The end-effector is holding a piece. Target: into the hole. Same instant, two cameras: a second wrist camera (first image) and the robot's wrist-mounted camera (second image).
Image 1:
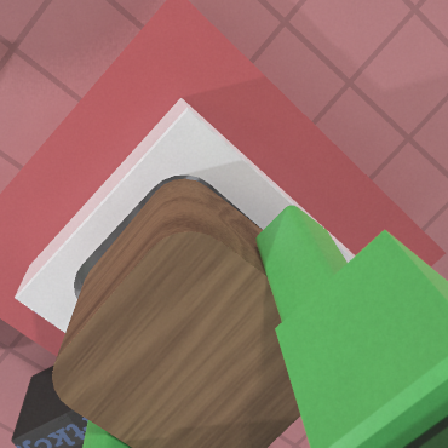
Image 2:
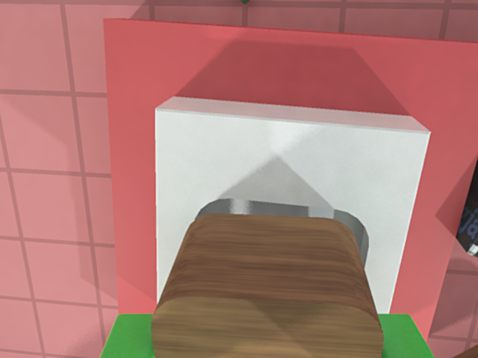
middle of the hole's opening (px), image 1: [185, 280]
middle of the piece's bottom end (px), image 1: [191, 282]
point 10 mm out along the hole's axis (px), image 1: [189, 300]
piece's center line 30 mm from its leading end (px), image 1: [197, 354]
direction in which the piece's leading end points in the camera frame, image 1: [-0.01, -0.25, 0.97]
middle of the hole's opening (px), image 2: [274, 280]
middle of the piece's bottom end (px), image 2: [268, 286]
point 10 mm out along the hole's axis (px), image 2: [273, 300]
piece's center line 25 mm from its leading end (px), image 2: [264, 353]
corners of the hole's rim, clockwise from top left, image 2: [193, 194], [375, 213], [347, 357], [190, 336]
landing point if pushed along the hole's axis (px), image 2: [268, 279]
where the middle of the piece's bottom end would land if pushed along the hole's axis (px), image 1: [190, 276]

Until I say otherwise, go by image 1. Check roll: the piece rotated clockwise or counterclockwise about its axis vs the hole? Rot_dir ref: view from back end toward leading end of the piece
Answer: counterclockwise

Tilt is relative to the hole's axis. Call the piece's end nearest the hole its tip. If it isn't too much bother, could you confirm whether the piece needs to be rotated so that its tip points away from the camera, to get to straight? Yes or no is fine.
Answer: No

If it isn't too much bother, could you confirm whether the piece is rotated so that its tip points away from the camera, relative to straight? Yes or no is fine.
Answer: Yes

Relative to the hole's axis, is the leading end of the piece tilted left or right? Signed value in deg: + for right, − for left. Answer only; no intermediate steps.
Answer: 3.5

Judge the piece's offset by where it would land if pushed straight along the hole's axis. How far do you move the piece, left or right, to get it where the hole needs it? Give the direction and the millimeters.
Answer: 1.4 mm left

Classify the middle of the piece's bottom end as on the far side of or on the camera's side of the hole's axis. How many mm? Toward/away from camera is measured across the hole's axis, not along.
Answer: camera's side, 1.1 mm

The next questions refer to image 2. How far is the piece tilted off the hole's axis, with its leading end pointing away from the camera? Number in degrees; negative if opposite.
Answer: -3.5

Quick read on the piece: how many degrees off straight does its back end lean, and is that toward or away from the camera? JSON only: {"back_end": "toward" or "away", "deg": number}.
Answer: {"back_end": "away", "deg": 3.5}
